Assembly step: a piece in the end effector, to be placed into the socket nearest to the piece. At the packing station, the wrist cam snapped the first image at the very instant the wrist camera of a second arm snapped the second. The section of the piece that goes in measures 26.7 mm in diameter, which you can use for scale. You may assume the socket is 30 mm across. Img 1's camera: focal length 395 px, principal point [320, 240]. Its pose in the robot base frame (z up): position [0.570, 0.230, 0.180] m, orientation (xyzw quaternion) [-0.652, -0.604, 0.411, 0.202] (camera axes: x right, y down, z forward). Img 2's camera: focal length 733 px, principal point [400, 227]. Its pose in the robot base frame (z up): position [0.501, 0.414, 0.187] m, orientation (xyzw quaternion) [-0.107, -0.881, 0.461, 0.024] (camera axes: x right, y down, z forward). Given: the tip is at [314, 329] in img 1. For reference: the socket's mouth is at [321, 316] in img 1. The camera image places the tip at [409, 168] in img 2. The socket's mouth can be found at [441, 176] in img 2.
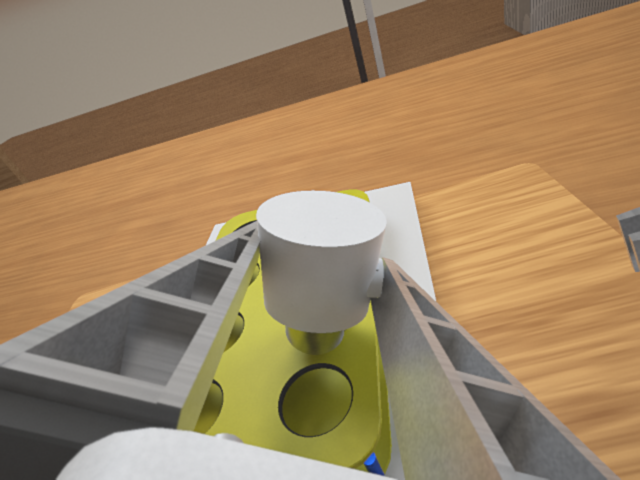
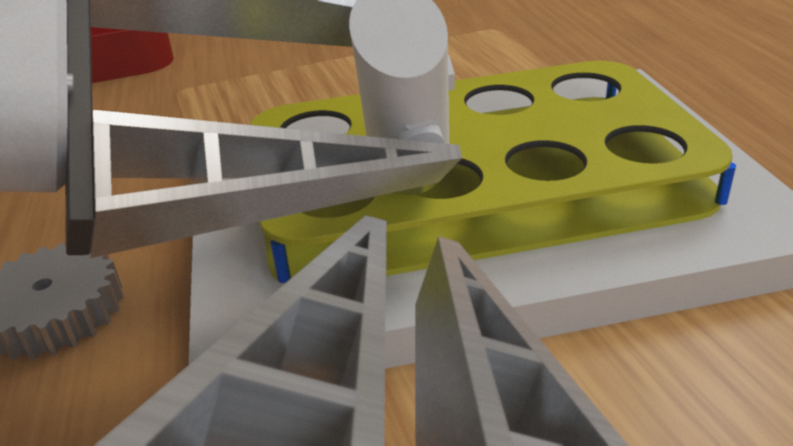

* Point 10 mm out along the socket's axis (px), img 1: [315, 303]
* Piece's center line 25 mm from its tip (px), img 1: [316, 295]
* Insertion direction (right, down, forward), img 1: [0.29, 0.76, 0.58]
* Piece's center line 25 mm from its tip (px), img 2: [406, 123]
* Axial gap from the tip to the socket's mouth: 5.3 mm
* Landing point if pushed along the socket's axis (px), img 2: [410, 180]
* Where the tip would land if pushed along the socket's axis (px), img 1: [318, 337]
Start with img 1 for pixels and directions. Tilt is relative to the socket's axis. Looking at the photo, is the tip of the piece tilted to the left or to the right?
To the left.
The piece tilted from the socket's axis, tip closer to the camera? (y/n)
No
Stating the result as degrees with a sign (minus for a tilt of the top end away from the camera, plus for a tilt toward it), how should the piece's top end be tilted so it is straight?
-13°
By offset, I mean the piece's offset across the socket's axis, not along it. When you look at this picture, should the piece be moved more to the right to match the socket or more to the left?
right
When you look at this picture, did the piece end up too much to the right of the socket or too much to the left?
left
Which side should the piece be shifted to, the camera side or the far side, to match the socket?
The far side, 10.8 mm.
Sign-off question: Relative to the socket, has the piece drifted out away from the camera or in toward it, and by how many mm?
In toward the camera, 10.8 mm
